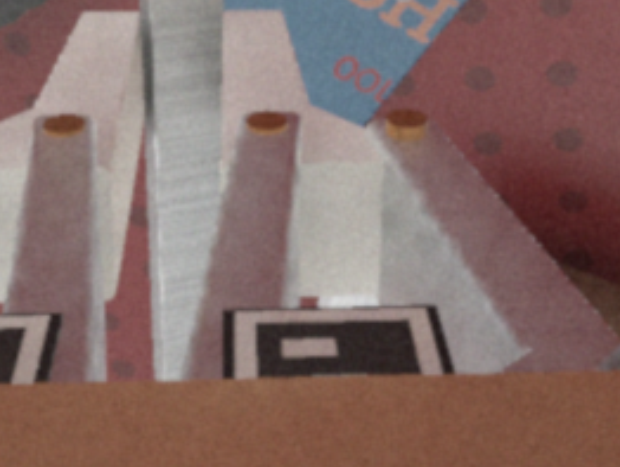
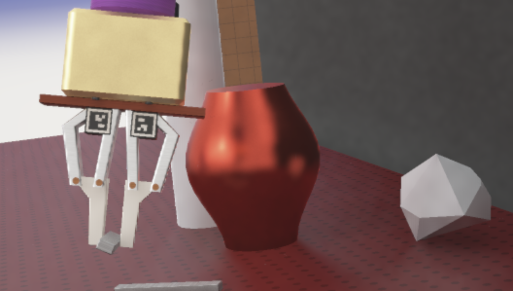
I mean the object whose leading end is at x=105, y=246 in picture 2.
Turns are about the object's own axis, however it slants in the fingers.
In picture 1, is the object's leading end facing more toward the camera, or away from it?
away
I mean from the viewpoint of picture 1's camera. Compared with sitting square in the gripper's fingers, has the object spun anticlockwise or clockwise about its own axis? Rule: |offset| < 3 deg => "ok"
anticlockwise
